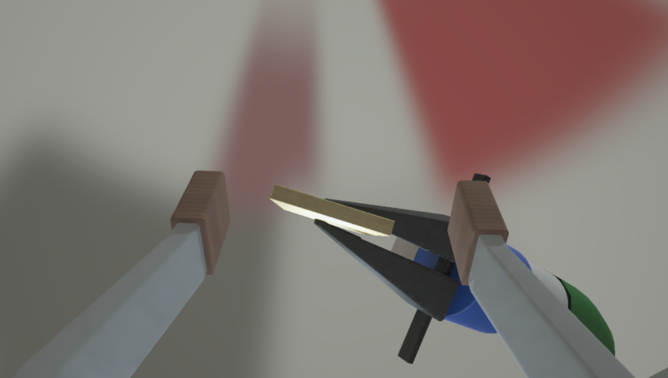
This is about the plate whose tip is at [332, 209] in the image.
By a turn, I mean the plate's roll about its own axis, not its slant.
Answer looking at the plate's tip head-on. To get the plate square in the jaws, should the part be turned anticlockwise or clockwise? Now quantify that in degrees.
clockwise, 7°
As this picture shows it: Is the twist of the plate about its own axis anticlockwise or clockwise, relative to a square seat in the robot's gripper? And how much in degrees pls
anticlockwise, 7°
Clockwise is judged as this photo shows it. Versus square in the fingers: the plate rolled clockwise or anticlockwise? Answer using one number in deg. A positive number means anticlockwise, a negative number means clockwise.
7
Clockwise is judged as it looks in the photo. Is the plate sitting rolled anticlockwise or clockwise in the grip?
anticlockwise
